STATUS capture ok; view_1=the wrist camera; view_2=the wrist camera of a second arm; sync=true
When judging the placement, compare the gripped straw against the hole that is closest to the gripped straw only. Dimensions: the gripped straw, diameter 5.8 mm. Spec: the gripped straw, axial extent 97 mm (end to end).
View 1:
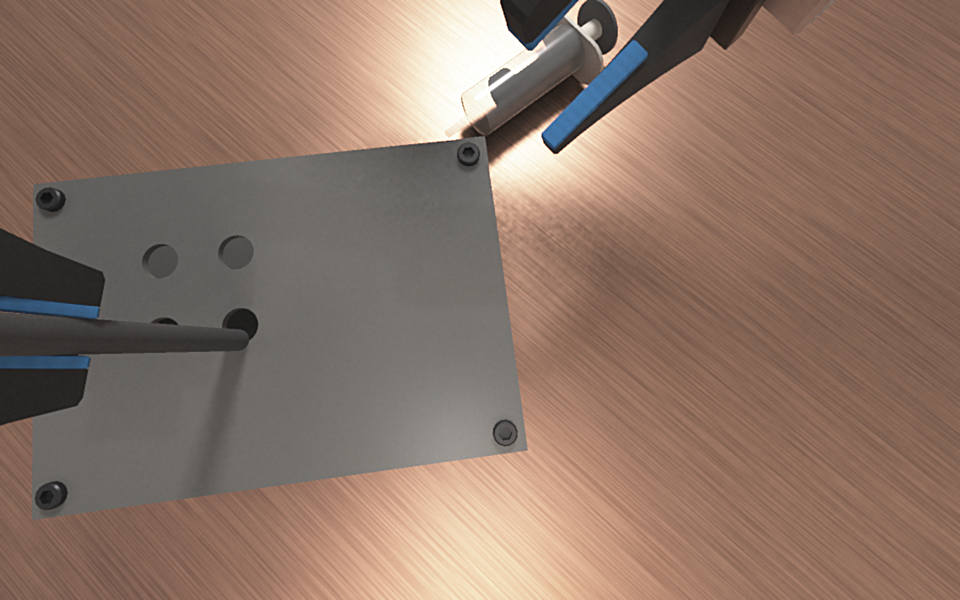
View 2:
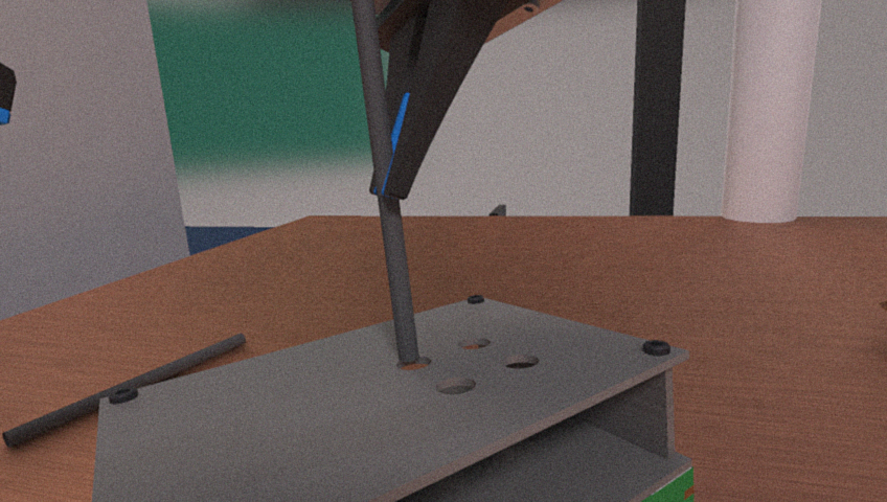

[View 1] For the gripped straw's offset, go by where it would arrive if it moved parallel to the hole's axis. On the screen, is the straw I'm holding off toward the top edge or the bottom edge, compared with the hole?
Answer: bottom

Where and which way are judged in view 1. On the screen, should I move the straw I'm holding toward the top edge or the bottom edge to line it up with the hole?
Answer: top

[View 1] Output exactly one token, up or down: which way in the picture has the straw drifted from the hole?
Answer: down
